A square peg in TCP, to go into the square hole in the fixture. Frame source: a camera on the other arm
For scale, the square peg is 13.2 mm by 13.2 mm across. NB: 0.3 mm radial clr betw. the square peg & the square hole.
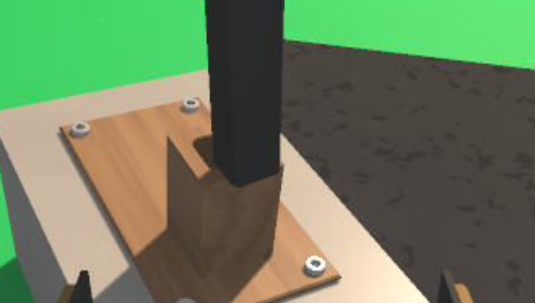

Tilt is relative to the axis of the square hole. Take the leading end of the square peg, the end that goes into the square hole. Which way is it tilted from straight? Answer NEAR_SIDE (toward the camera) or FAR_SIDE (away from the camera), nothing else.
FAR_SIDE

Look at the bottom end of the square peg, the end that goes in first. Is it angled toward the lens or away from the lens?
away

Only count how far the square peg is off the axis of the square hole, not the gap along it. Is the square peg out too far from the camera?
No

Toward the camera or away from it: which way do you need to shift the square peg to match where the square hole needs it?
Away

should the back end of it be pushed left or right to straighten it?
right

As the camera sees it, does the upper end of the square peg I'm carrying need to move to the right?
Yes

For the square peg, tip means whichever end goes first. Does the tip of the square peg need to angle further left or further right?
Further left

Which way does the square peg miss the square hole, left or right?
right

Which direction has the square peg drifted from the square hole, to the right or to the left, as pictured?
It has drifted to the right.

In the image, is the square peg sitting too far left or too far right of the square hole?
Right
